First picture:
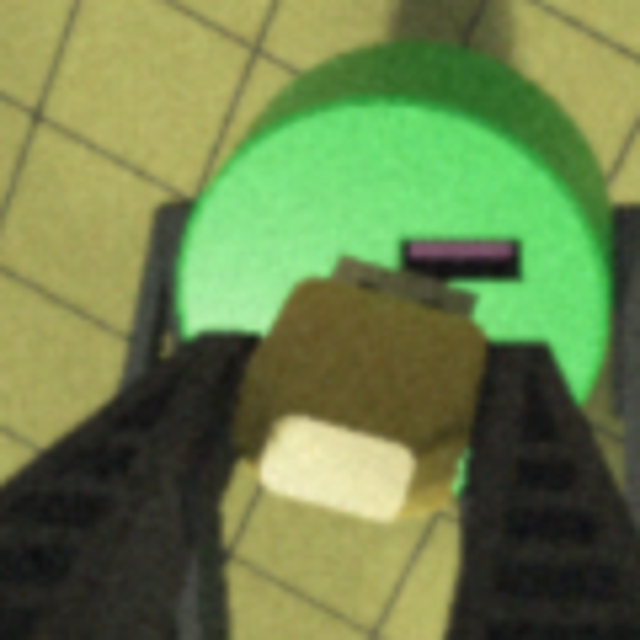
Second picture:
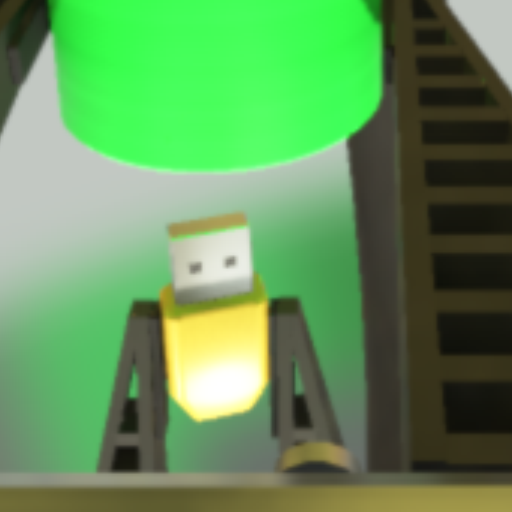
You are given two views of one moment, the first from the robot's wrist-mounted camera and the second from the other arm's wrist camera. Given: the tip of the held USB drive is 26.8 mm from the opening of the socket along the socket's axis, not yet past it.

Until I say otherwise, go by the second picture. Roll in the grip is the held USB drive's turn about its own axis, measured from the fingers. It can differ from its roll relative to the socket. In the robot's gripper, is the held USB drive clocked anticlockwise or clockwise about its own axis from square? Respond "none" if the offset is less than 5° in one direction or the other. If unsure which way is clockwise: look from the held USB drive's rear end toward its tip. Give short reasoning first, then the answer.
Across its tip, its midline runs from (168, 231) to (247, 217)
Square in the fingers, that would run from (168, 225) to (247, 223)
So it's rolled about 15° clockwise
=> clockwise
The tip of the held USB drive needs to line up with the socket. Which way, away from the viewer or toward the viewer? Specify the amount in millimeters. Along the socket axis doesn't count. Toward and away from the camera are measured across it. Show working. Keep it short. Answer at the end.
The second picture: tip at (208, 224), socket at (179, 80)
The first picture: tip at (403, 296), socket at (460, 260)
Let g be the gap along the axis, d the offset away from the second picture's camera, and s the offset to the right in the second picture
s ≈ 3.0 mm
In the second picture it looks 22.0 mm out along the axis: 0.91 g - 0.41 d = 22.0
In the first picture it looks 4.1 mm out along the axis: 0.35 g - 0.93 d + 0.11 s = 4.1
Solving: g = 26.9 mm, d = 6.1 mm
=> toward, 6.1 mm
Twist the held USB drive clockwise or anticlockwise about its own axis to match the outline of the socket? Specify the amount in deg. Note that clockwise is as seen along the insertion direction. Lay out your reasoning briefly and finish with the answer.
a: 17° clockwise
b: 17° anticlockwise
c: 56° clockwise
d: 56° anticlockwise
Across its tip, its midline runs from (168, 231) to (247, 217)
Matched to the socket, that would run from (168, 225) to (247, 224)
So it's rolled about 17° clockwise
=> b
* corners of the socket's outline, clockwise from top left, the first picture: (395, 237), (523, 237), (524, 284), (398, 283)
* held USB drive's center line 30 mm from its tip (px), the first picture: (344, 448)
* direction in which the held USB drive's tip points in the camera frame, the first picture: [0.01, -0.38, 0.92]
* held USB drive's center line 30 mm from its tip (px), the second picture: (219, 386)
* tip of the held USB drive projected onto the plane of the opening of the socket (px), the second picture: (199, 61)
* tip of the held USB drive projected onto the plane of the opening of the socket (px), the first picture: (438, 196)
